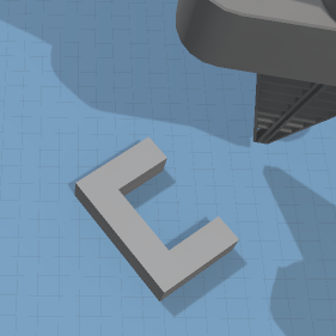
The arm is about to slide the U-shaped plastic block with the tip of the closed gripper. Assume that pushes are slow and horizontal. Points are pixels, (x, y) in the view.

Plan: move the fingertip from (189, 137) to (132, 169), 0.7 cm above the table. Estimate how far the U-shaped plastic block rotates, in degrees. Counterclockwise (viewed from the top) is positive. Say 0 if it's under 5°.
20
